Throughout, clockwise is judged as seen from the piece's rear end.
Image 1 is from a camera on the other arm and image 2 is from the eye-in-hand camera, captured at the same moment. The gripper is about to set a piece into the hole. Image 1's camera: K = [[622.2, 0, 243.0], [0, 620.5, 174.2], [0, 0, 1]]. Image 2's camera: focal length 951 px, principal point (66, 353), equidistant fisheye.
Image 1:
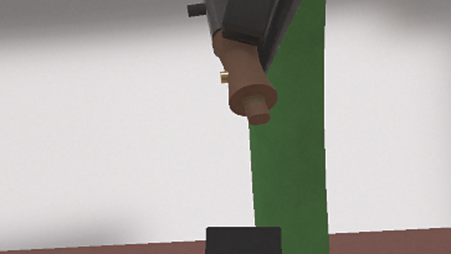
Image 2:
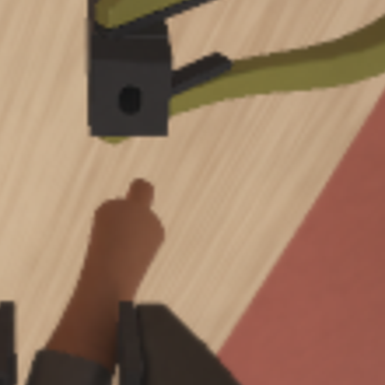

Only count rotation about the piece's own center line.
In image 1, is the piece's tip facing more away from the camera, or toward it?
Toward
